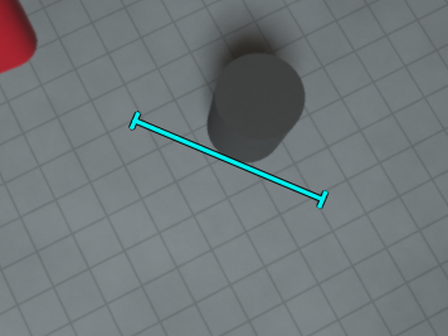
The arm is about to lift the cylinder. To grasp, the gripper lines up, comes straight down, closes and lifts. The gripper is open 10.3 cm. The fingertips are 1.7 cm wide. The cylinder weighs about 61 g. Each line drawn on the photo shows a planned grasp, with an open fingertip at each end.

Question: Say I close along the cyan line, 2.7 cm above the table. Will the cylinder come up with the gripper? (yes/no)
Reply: no
